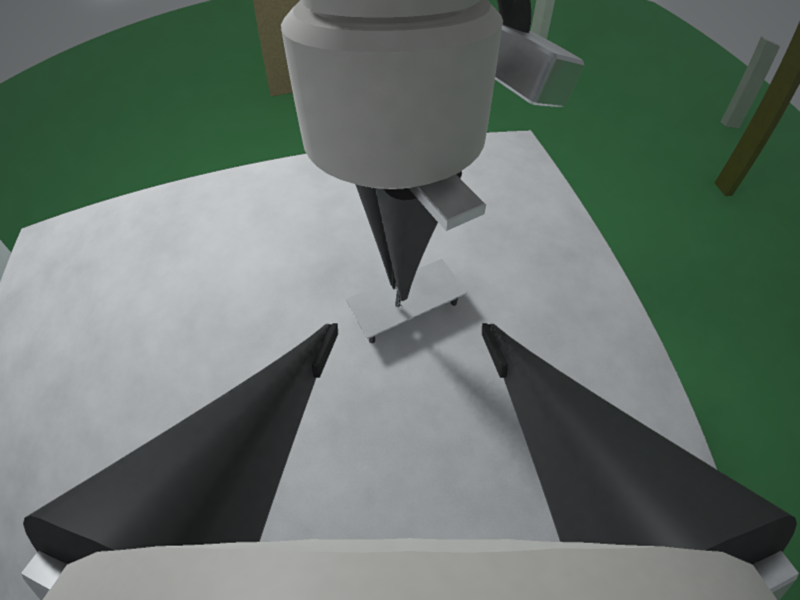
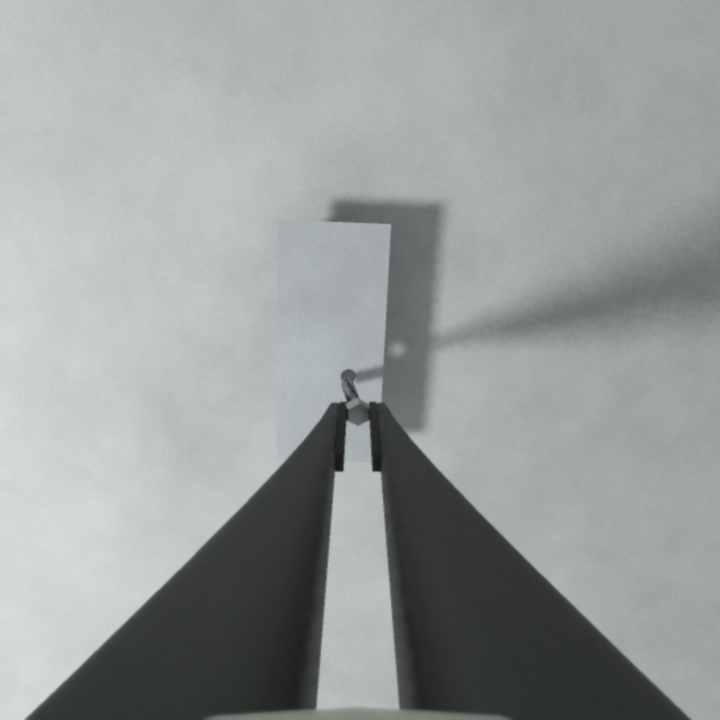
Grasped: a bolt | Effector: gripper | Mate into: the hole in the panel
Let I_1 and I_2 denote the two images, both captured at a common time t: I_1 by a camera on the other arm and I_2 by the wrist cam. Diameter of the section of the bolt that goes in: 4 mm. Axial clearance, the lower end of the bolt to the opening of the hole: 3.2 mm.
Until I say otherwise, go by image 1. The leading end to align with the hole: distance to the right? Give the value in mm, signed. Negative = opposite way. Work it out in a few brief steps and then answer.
Leading end at (397, 305), hole at (399, 307)
Gap along the axis ≈ 3.2 mm
Pushed straight in, it lands at (397, 307)
Its miss has a component of 1.7 px to the left
Scale that way ≈ 1.44 px/mm
Offset = 1.7 / 1.44 = 1.2 mm
Answer: 1.2

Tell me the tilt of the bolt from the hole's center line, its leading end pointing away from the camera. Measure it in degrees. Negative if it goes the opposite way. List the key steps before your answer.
If it were straight, the bolt would be seen about 32° from end-on
It's seen about 26° from end-on
Its back end leans 32 - 26 = 6° nearer to the camera, so its leading end points further from the camera
Answer: 6

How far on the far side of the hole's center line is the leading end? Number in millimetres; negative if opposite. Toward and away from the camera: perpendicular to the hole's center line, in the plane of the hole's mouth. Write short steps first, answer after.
Image 1: leading end at (397, 305), hole at (399, 307)
Image 2: leading end at (346, 382), hole at (348, 376)
Let g be the gap along the axis, d the offset away from image 1's camera, and s the offset to the right in image 1
s ≈ -1.2 mm
In image 1 it looks 1.6 mm out along the axis: 0.53 g + 0.85 d = 1.6
In image 2 it looks -0.4 mm across the axis (right is positive): -0.9 d + 0.44 s = -0.4
Solving: g = 3.2 mm, d = -0.1 mm
Answer: -0.1
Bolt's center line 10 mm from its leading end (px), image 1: (398, 298)
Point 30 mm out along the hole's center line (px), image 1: (399, 282)
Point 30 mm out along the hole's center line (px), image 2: (346, 407)
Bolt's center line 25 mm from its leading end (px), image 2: (356, 408)
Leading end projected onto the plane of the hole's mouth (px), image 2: (347, 380)
